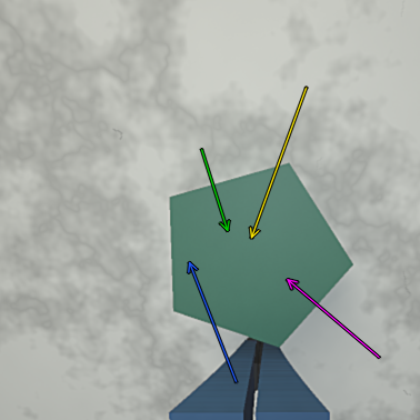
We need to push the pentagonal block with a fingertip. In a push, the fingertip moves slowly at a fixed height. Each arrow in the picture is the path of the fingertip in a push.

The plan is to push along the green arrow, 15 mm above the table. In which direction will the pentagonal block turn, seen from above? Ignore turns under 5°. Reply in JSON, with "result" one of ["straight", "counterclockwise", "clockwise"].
{"result": "counterclockwise"}
